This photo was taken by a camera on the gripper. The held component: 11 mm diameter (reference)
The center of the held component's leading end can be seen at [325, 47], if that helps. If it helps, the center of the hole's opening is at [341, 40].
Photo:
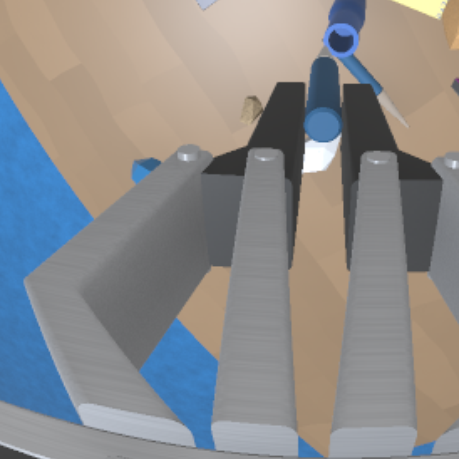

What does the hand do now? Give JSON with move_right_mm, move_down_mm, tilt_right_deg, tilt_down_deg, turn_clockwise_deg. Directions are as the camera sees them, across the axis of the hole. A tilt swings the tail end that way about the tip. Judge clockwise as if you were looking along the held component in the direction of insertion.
{"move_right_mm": 7.5, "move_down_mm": -3.4, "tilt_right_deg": -5, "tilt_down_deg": 0, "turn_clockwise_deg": 0}
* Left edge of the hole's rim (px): [328, 40]
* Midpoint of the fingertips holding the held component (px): [323, 117]
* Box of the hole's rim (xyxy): [328, 28, 353, 52]
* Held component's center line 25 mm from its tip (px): [324, 61]
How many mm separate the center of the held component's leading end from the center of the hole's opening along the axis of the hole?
Unclear from nearly end-on: about 0 to 16 mm. A side view would help.
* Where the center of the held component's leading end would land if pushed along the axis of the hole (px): [325, 47]
